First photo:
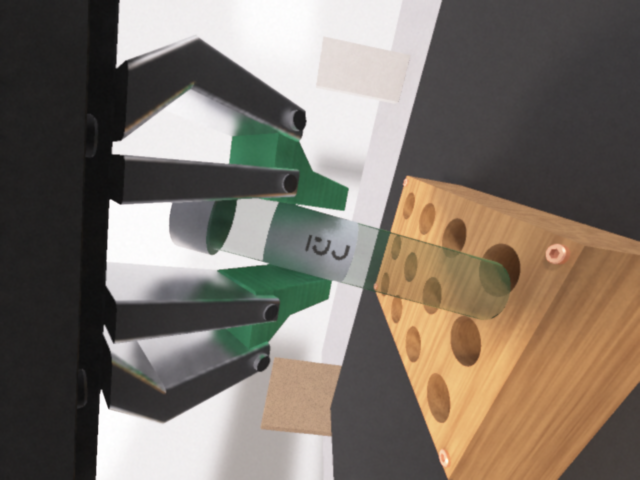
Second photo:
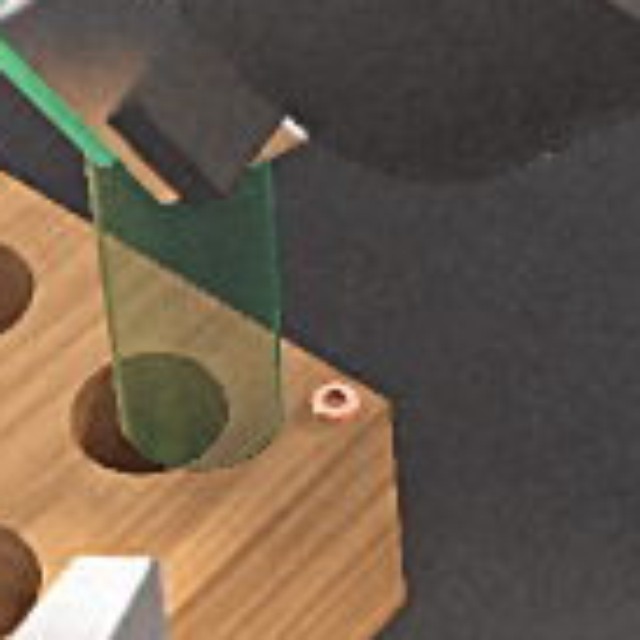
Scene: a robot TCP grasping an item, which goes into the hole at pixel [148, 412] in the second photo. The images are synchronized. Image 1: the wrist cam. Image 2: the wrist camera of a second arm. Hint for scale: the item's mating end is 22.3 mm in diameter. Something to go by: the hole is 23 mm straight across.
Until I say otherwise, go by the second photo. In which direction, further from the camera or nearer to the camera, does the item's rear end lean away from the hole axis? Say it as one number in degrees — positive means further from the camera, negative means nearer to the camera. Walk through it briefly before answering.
Tip at [202, 416]
30 mm back along its center line: [187, 250]
If it were straight, that would be at [175, 267]
The difference has a component of 15.9 px further from the camera
At about 5.75 px/mm, that's 15.9 / 5.75 = 2.8 mm
Its rear end leans asin(2.8 / 30) = 5° that way, so its tip points nearer to the camera
Final answer: 5
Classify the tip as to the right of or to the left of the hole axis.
right
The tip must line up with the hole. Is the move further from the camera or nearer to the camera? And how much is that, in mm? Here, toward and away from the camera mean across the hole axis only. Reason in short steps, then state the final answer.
The second photo: tip at [202, 416], hole at [148, 412]
The first photo: tip at [487, 290], hole at [497, 269]
Let g be the gap along the axis, d the offset away from the second photo's camera, and s the offset to the right in the second photo
s ≈ 7.2 mm
In the second photo it looks -2.0 mm out along the axis: 0.65 g + 0.76 d - 0.01 s = -2.0
In the first photo it looks 8.2 mm across the axis (down is positive): -0.87 d - 0.49 s = 8.2
Solving: g = 12.8 mm, d = -13.5 mm
Final answer: further, 13.5 mm
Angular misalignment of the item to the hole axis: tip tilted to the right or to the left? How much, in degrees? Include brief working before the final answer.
Tip at [202, 416]
30 mm back along its center line: [187, 250]
If it were straight, that would be at [175, 267]
The difference has a component of 14.6 px to the right
At about 7.96 px/mm, that's 14.6 / 7.96 = 1.8 mm
Its rear end leans asin(1.8 / 30) = 3° that way, so its tip points to the left
Final answer: left, 3°
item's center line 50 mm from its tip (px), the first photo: [361, 255]
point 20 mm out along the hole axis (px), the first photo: [453, 262]
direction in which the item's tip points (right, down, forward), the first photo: [0.96, 0.27, 0.08]
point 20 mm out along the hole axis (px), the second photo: [129, 320]
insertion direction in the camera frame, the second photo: [-0.01, 0.58, 0.82]
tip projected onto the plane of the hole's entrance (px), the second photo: [213, 474]
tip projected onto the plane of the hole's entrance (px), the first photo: [520, 295]
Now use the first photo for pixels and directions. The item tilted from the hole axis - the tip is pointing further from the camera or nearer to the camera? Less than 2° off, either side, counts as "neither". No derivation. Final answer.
neither
